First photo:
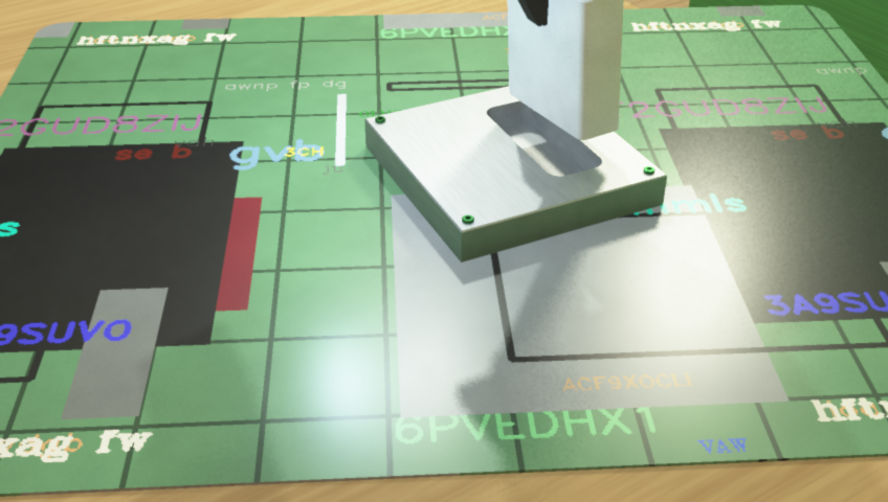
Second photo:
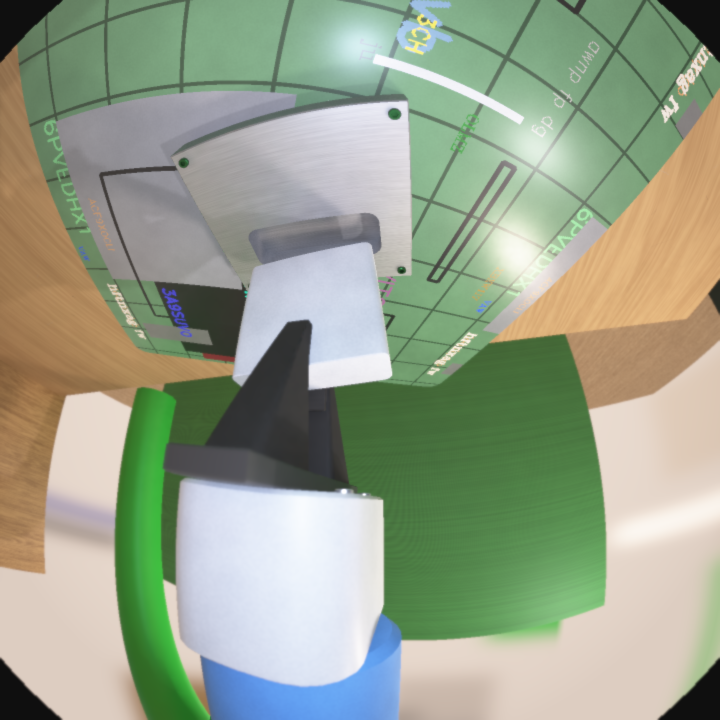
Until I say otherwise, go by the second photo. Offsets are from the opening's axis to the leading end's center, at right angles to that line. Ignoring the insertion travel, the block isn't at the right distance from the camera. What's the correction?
Bring it closer to the camera.
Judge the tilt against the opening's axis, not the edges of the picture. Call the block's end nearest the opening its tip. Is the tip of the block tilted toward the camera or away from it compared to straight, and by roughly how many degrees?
Away from the camera, 2.6°
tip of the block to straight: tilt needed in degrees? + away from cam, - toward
-2.6°
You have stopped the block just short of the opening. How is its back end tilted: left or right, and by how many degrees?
Right, 3.8°
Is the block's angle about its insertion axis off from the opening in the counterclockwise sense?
Yes.
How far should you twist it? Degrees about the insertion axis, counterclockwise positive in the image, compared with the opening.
-2.8
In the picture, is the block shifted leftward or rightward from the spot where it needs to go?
It's shifted rightward.
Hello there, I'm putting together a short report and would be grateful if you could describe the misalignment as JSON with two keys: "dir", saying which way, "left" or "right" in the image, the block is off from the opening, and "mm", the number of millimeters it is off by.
{"dir": "right", "mm": 2}
